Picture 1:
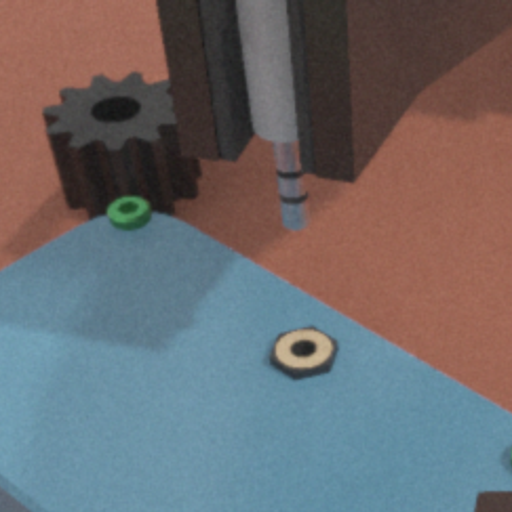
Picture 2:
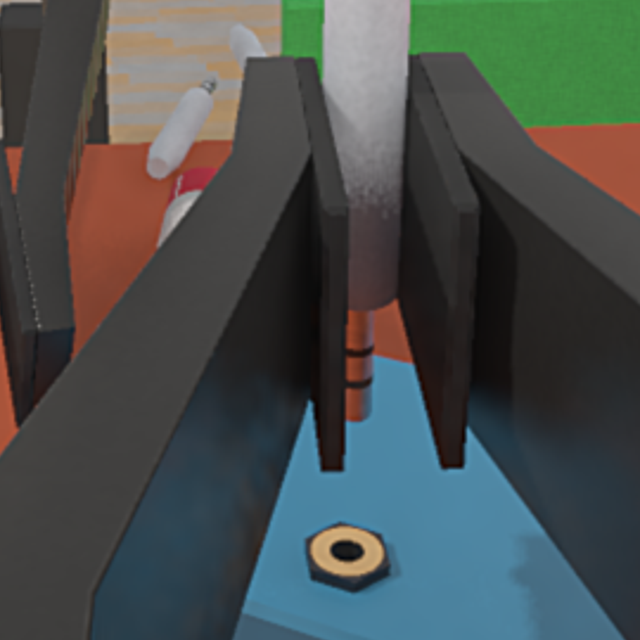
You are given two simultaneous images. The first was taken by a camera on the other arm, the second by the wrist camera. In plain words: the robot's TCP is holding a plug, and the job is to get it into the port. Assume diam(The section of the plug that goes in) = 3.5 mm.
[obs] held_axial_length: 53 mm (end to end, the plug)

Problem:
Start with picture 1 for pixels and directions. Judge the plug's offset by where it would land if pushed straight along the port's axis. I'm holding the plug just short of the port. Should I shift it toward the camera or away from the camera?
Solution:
I should shift it toward the camera.

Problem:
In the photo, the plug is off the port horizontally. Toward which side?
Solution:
The right side

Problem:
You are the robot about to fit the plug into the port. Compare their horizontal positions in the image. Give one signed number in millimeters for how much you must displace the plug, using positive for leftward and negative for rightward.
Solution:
+1.0 mm
